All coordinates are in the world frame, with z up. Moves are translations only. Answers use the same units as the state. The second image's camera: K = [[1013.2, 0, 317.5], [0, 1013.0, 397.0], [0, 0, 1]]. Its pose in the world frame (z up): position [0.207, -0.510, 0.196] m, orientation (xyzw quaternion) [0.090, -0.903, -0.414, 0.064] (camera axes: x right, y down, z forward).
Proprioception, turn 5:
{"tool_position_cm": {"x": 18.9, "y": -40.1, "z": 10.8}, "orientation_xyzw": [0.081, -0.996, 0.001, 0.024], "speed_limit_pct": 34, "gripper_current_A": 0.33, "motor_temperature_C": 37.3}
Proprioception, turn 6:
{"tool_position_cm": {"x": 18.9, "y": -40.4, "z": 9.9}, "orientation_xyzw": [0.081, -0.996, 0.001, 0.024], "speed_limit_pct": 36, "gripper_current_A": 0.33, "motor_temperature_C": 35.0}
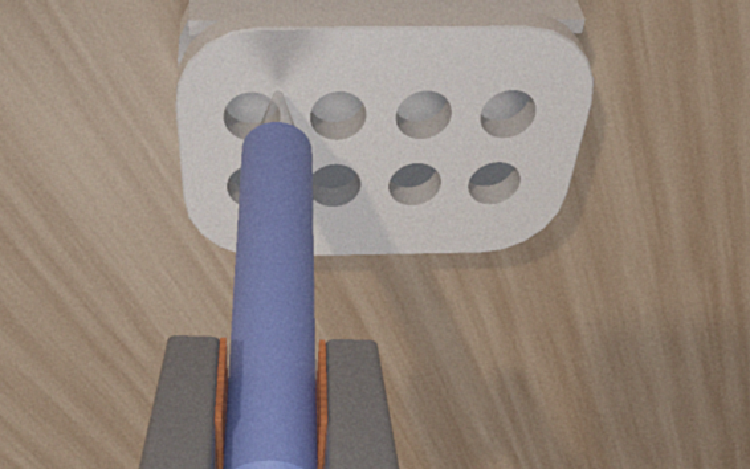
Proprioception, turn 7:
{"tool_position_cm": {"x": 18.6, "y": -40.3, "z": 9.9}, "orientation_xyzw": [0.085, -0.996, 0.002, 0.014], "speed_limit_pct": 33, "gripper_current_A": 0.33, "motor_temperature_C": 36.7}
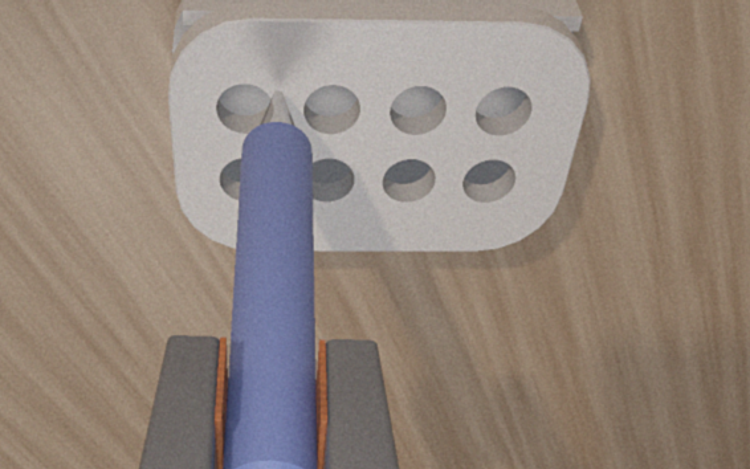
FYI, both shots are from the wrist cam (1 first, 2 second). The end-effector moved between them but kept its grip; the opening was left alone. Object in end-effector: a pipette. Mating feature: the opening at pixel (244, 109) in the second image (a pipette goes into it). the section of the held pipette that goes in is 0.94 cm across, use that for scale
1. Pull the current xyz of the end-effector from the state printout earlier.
{"x": 18.6, "y": -40.3, "z": 9.9}
